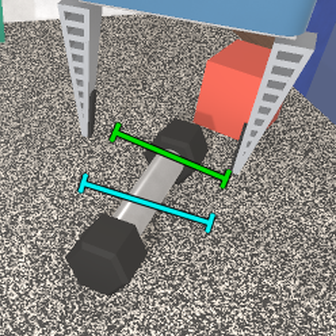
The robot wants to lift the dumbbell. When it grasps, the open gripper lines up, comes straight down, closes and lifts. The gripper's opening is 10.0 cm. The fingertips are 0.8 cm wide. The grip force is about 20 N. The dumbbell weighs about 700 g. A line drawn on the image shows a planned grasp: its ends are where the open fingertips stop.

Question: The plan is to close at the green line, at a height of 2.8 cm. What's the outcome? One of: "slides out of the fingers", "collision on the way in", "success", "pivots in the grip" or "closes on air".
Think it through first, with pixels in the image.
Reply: Open fingertips: (115, 132) and (225, 178)
Way in: clear.
The fingers overlap it by 1.2 cm from their tips.
They meet a corner or a slope.
That's too steep for friction to hold.
Answer: slides out of the fingers
